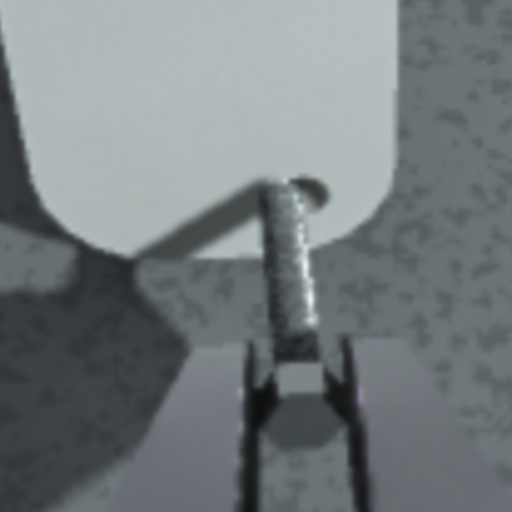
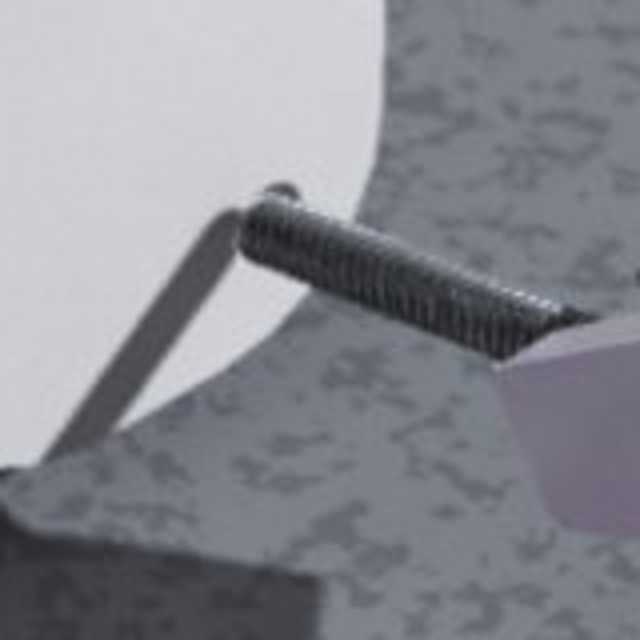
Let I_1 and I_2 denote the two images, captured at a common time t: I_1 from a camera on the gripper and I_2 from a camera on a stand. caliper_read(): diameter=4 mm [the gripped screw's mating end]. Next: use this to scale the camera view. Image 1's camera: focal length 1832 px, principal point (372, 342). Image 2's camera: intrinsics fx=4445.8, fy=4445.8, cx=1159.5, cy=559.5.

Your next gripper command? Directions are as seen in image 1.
Tilt the gripped screw's tail end 2.1° left and 8.9° away from the camera, pivoting on its tip. Move the gripped screw 2.1 mm right and 1.7 mm away from the camera. Then push it straight in.
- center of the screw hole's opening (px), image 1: (303, 196)
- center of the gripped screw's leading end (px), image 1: (279, 196)
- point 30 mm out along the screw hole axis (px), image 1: (319, 469)
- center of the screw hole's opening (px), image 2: (268, 223)
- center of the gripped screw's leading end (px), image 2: (259, 226)
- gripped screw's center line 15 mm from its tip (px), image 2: (479, 313)
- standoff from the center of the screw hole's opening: 1.5 mm
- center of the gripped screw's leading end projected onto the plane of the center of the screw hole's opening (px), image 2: (239, 214)
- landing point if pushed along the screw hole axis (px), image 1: (279, 184)
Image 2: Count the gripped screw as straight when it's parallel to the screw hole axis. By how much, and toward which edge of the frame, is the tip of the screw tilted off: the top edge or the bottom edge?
7.6° toward the bottom edge
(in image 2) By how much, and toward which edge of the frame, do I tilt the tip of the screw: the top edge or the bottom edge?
7.6° toward the top edge
